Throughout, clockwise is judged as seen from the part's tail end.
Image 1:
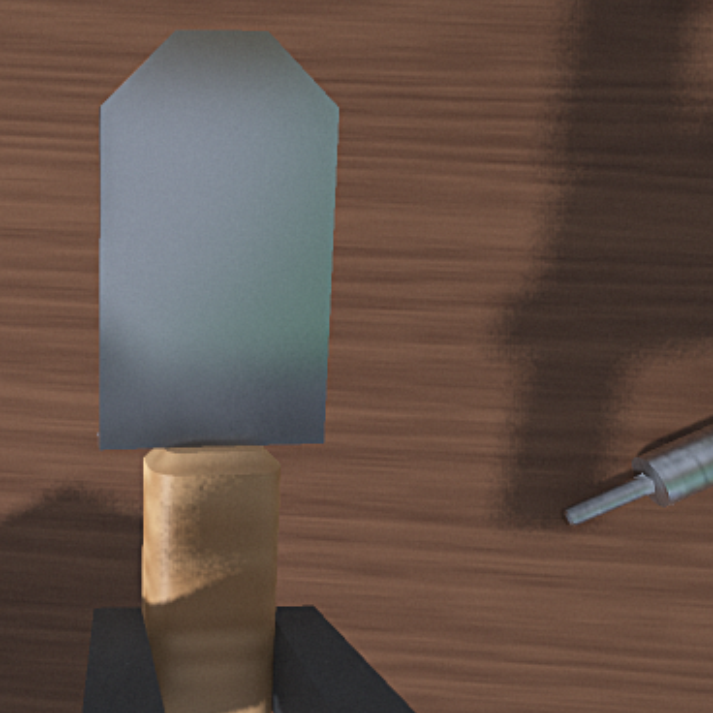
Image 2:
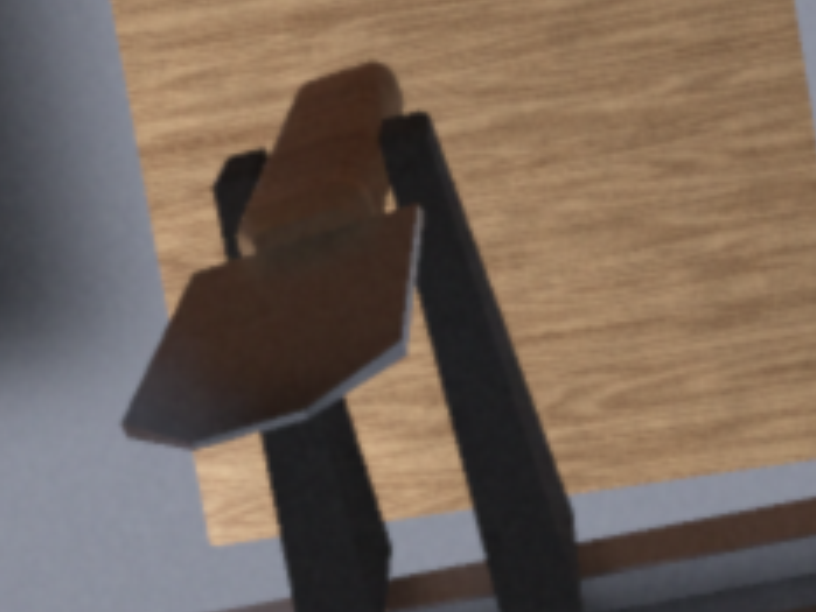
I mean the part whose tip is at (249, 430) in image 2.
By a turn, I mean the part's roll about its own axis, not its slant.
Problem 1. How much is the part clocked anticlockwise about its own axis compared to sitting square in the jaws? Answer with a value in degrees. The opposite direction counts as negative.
-4

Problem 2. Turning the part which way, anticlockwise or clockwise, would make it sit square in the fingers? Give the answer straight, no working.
anticlockwise
